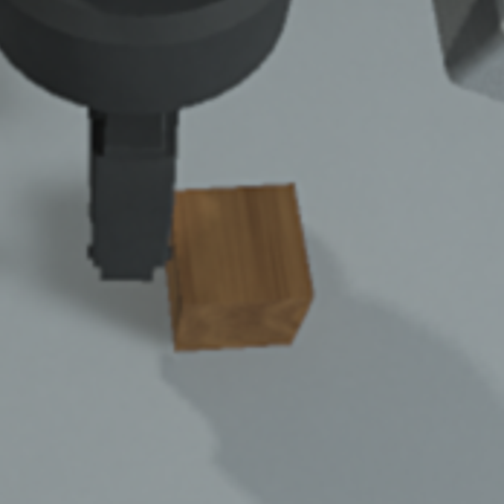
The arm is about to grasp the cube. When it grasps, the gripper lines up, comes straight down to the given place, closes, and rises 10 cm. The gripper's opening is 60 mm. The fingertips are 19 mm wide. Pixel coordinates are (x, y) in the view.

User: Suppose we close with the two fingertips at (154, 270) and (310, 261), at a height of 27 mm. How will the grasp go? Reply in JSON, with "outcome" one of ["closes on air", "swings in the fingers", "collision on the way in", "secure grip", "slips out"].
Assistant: {"outcome": "secure grip"}
